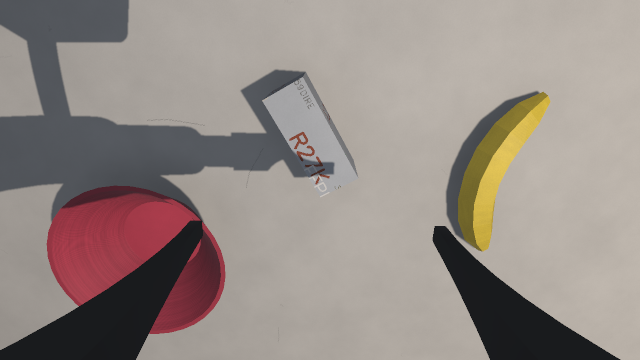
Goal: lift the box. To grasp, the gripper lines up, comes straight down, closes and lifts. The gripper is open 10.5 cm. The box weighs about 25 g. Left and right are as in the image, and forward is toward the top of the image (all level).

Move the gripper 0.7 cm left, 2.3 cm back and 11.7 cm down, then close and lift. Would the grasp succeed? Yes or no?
No

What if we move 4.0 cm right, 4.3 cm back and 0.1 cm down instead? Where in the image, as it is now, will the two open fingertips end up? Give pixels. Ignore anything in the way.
(293, 302) and (503, 307)

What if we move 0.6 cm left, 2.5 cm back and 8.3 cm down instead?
(236, 200) and (385, 204)
